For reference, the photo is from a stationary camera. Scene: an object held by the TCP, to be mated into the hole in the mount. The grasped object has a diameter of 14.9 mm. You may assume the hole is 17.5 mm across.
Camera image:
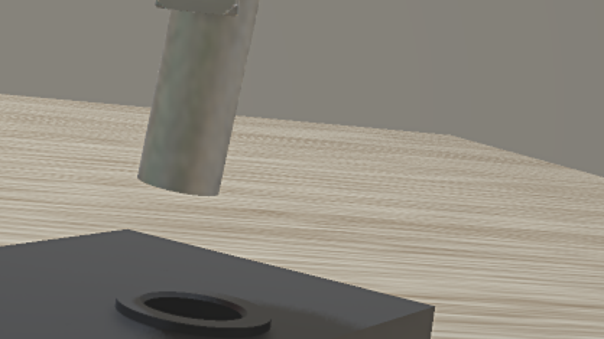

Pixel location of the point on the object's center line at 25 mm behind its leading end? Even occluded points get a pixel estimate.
(205,49)
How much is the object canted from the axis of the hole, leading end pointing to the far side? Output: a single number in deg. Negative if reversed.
1.4
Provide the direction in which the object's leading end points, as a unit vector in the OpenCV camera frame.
[-0.18, 0.97, 0.13]
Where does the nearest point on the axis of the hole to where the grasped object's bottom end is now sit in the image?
(207,193)
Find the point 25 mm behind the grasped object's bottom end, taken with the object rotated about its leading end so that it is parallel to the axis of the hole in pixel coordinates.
(194,47)
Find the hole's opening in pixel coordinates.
(193,305)
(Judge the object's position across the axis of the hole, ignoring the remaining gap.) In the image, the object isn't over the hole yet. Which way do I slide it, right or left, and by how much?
Right, 5 mm
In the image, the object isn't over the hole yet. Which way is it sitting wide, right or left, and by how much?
Left, 5 mm
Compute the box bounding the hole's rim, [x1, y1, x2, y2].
[144, 292, 242, 319]
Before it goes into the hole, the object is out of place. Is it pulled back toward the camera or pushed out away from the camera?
Pushed out
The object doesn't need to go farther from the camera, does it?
No, it doesn't.
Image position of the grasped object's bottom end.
(177,185)
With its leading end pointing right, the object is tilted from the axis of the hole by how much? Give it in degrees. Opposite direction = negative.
-4.7
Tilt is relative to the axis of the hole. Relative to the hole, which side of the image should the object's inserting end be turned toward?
Right
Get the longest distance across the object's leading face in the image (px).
83 px
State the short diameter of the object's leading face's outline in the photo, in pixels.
14 px
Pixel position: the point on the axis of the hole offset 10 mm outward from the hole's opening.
(200,250)
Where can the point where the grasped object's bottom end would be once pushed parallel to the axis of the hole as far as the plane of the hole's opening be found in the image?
(164,294)
